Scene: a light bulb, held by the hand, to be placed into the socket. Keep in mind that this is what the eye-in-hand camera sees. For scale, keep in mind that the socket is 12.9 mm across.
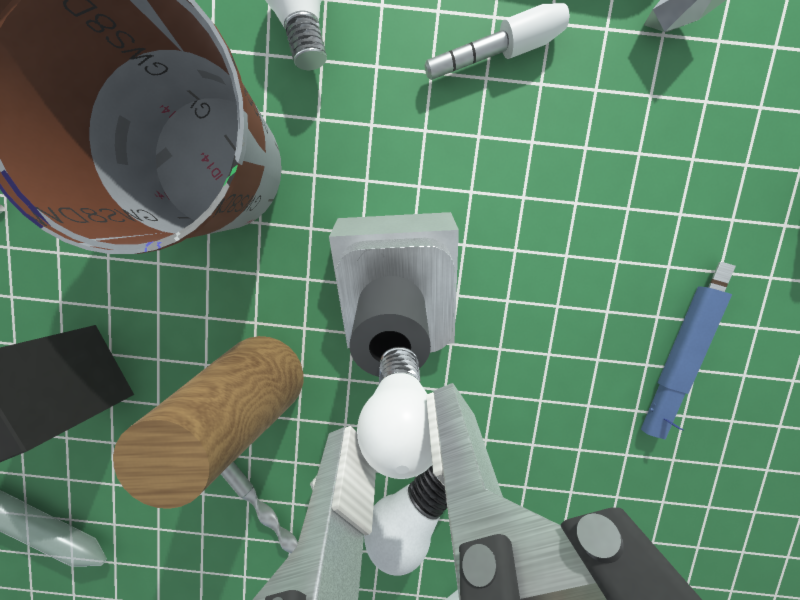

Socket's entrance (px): (390, 348)
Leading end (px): (399, 361)
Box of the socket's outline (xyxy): [368, 330, 411, 364]
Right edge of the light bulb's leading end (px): (417, 361)
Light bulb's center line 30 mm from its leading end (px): (401, 446)
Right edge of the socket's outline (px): (411, 348)
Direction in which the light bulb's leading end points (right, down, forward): [-0.02, -0.49, 0.87]
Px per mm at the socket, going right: 3.3
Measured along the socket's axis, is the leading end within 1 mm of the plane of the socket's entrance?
Yes
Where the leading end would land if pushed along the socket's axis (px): (399, 360)
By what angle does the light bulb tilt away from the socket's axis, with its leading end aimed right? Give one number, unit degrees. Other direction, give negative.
-1
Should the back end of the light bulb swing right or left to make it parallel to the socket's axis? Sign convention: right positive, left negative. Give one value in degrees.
-1
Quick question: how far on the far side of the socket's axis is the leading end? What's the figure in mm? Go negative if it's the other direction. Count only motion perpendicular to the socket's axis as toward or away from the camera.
5.0
